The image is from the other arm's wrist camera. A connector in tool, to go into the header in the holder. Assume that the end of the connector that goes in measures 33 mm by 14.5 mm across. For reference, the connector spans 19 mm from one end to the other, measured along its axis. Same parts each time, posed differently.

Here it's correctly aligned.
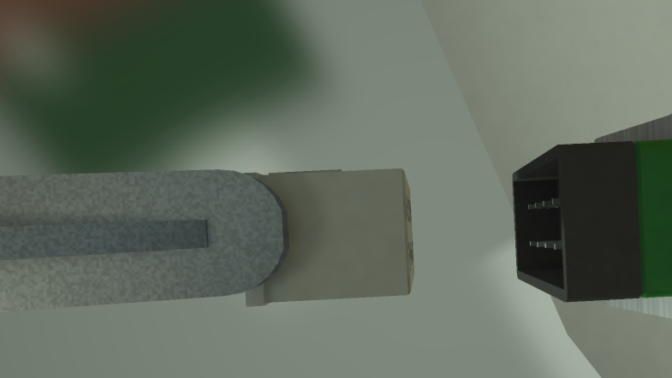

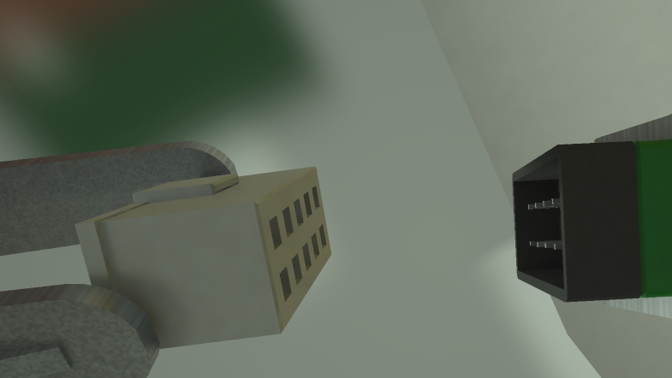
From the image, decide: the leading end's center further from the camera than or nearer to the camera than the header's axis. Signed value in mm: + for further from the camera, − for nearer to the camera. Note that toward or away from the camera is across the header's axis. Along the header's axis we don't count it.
-5.6
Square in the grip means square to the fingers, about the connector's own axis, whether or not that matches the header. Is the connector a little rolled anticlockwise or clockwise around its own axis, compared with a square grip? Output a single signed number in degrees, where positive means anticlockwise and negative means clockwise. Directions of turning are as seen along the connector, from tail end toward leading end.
+17.7
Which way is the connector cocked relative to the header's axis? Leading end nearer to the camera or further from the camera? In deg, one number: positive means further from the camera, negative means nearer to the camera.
-2.5
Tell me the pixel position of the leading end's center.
[302, 234]
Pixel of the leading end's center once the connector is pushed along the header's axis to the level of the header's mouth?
[541, 222]

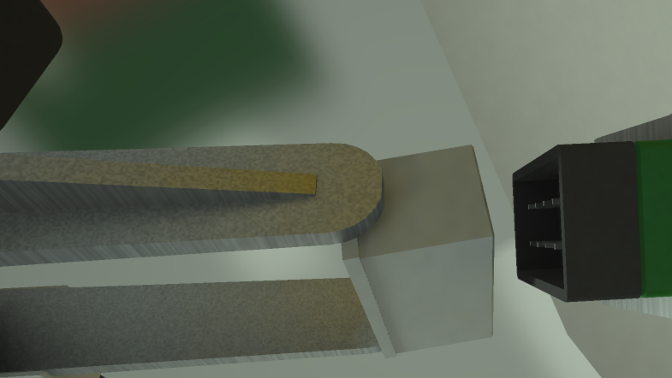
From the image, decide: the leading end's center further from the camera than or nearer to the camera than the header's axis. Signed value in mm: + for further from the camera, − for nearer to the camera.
+5.3
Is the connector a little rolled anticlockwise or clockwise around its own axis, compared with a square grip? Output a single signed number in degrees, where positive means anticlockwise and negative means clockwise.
0.0
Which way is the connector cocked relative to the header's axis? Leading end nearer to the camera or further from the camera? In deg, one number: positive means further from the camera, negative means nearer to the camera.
-0.5
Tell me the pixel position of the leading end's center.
[484, 251]
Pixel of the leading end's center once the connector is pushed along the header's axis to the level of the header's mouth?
[528, 249]
